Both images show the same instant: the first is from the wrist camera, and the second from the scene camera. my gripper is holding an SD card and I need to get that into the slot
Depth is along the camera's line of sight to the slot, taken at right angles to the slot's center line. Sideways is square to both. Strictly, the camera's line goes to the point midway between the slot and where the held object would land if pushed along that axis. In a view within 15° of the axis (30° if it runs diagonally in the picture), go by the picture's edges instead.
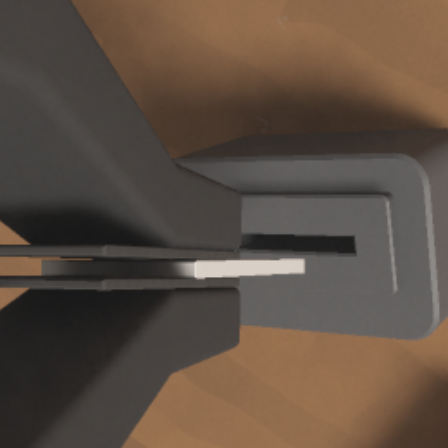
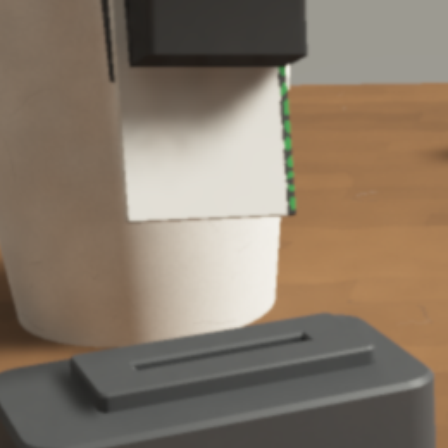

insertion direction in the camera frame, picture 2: [0.03, 0.93, 0.35]
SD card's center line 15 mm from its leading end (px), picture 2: (204, 110)
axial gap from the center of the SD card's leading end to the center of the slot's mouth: 18.6 mm
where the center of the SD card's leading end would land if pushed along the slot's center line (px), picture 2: (222, 346)
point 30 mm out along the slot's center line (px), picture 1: (194, 299)
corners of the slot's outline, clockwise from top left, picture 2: (132, 362), (301, 332), (309, 339), (138, 369)
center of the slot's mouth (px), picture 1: (291, 243)
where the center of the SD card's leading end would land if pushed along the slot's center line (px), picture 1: (293, 234)
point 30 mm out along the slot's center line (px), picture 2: (205, 141)
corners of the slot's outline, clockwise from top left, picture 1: (234, 233), (352, 237), (354, 254), (236, 249)
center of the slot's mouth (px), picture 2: (222, 350)
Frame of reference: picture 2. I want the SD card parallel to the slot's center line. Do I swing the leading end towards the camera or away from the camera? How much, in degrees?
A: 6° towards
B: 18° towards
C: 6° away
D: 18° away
D
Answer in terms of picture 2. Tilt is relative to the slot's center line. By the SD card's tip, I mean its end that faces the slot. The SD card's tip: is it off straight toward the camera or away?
Toward, by 18°.
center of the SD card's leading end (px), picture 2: (212, 219)
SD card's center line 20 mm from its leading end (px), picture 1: (168, 267)
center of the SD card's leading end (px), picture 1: (237, 265)
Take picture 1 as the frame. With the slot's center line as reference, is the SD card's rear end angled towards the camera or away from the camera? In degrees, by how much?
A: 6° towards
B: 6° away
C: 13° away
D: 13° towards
D
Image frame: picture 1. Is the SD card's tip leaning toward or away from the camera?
It's leaning away from the camera.
